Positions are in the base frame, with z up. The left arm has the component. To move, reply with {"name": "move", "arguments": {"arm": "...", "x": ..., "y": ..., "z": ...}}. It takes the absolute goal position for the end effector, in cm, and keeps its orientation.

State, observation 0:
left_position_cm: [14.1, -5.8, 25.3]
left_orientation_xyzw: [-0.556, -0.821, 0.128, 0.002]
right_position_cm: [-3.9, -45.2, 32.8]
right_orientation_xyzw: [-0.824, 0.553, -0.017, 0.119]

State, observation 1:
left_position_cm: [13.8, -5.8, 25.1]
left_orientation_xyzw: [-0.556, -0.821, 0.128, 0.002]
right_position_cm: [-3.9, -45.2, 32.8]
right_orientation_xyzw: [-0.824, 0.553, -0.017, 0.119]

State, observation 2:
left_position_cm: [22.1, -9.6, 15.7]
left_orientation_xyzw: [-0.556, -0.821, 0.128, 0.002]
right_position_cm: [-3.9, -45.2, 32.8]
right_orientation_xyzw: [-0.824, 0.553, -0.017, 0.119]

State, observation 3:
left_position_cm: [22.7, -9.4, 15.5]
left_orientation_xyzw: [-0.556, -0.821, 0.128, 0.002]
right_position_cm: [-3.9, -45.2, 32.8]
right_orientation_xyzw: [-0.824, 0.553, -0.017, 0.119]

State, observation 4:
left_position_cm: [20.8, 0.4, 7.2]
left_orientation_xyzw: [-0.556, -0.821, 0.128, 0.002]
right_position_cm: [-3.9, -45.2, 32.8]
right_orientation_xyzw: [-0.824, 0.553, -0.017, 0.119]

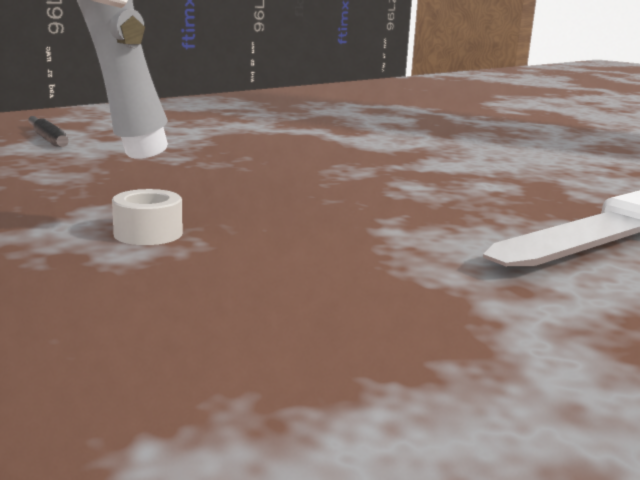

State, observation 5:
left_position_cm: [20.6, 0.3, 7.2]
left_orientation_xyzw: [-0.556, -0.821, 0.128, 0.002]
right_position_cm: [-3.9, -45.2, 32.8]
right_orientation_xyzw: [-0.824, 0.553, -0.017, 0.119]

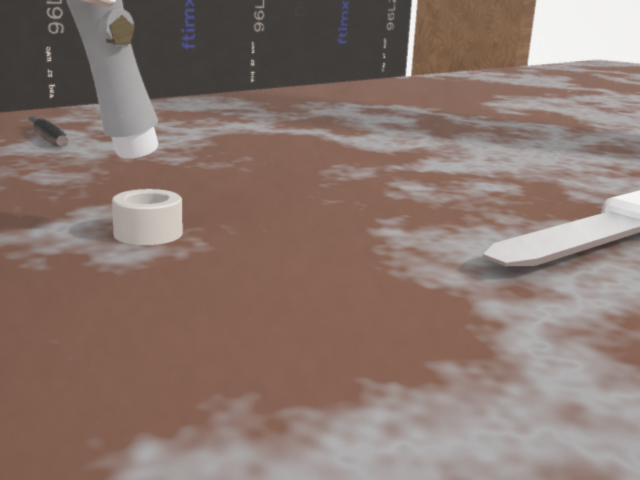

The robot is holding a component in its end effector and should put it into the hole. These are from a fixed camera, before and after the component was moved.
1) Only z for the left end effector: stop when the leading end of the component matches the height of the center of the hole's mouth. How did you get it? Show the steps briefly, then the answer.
Now at [20.6, 0.3, 7.2]
Move by [0.0, 0.0, -1.3]
x: 20.6 + 0.0 = 20.6
y: 0.3 + 0.0 = 0.3
z: 7.2 - 1.3 = 5.9
Answer: {"name": "move", "arguments": {"arm": "left", "x": 20.6, "y": 0.3, "z": 5.9}}
